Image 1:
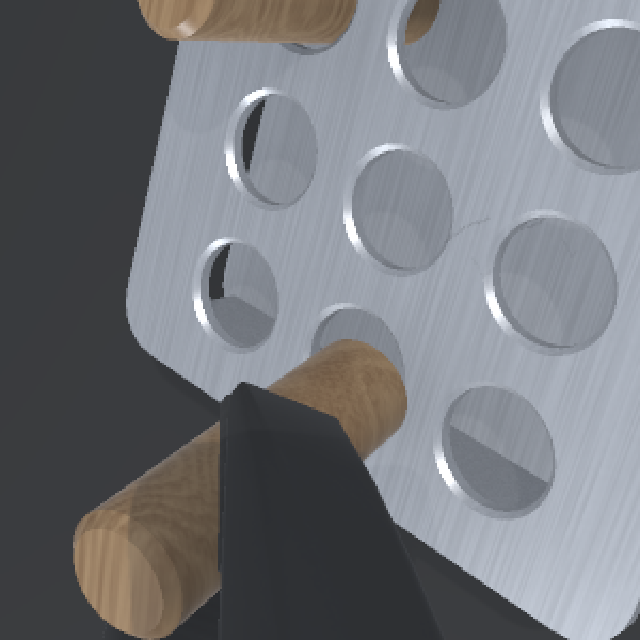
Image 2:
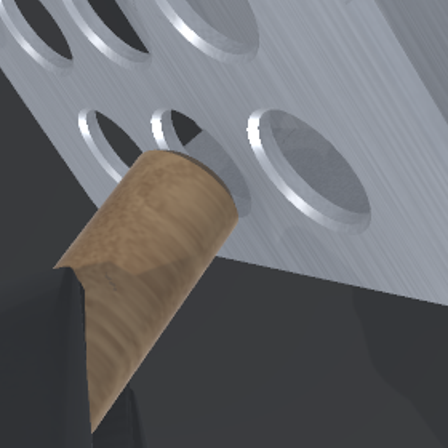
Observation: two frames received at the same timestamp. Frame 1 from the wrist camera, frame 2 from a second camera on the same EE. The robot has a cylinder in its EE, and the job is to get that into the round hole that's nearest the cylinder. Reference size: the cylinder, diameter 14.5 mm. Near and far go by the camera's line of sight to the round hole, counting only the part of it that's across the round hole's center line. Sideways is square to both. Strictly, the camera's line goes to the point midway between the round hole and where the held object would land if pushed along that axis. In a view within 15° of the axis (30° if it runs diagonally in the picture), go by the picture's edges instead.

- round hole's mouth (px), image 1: (351, 366)
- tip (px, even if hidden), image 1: (363, 386)
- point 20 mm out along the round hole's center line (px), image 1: (255, 394)
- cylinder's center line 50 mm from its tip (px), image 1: (118, 580)
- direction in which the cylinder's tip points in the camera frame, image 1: [0.57, -0.28, 0.77]
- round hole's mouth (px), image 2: (200, 163)
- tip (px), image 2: (192, 183)
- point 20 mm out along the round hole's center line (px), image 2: (86, 262)
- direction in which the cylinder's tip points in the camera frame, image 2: [0.58, -0.69, 0.44]
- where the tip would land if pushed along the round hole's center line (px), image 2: (219, 160)
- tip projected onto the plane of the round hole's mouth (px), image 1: (384, 379)

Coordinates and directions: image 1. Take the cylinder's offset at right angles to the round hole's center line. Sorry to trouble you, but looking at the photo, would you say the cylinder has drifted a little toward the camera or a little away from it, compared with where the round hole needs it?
toward

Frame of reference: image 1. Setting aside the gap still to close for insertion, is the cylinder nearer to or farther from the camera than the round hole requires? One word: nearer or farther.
nearer

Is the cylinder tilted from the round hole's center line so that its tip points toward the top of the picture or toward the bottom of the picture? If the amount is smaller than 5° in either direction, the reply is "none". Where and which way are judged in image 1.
up

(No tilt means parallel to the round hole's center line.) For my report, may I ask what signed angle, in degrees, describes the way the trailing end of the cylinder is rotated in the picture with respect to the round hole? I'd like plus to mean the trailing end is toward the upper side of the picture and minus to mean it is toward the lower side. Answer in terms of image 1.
-13°

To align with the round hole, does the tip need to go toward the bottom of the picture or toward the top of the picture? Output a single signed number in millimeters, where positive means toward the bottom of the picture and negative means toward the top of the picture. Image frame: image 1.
-3.1

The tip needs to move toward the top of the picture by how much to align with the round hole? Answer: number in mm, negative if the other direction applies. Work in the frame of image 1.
3.1

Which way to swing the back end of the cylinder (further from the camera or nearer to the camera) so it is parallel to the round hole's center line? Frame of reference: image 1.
further

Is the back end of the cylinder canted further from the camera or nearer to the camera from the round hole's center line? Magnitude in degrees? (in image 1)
nearer, 2°

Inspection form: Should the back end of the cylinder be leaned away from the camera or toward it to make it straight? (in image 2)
The back end should be leaned 7° away from the camera.

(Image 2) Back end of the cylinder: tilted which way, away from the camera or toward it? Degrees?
Toward the camera, 7°
